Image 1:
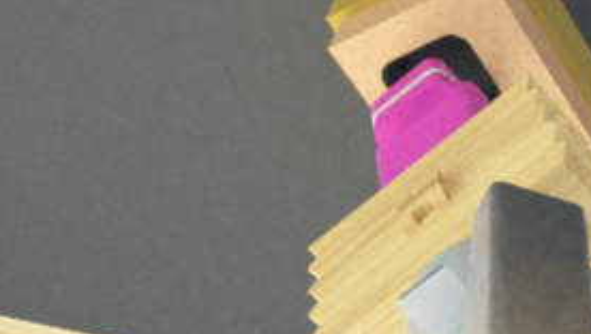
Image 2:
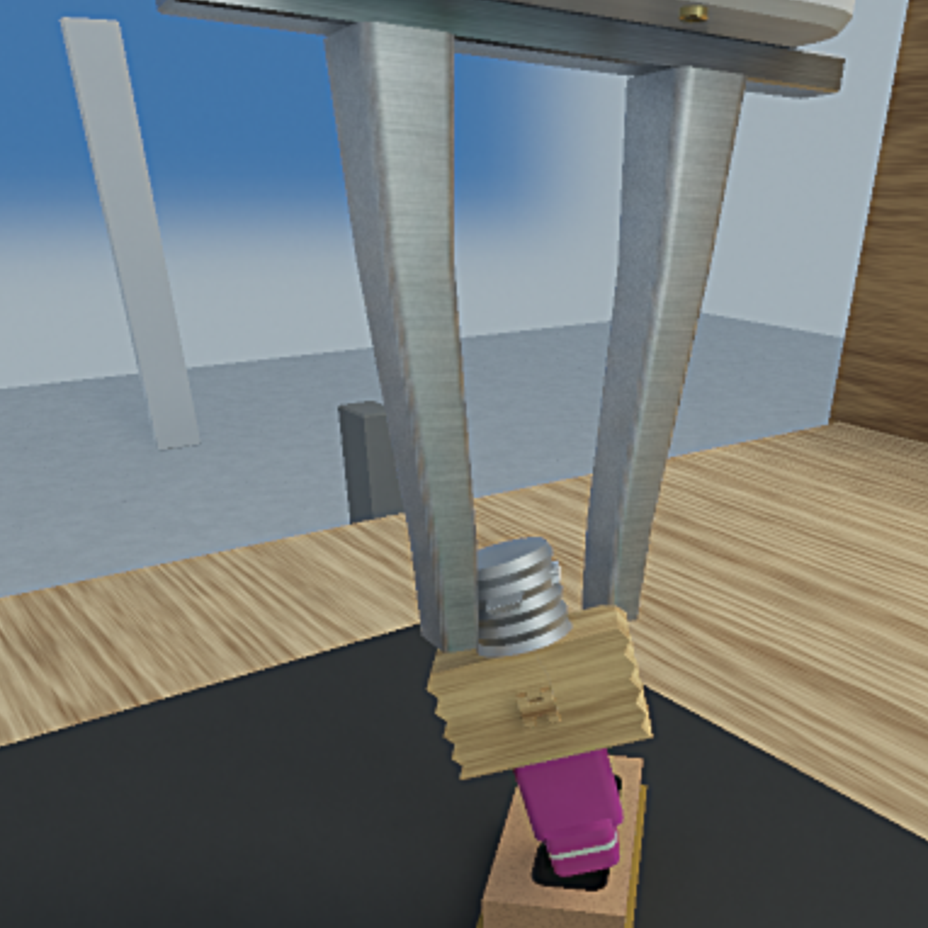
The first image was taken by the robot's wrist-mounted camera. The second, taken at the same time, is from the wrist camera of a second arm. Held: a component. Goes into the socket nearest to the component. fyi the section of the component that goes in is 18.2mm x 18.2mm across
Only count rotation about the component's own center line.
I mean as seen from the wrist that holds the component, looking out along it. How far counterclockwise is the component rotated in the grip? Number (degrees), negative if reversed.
-33
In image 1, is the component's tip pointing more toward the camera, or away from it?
Away
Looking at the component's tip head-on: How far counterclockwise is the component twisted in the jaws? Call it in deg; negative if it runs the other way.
33
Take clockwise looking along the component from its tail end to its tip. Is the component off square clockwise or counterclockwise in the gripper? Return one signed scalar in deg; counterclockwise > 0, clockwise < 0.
-33
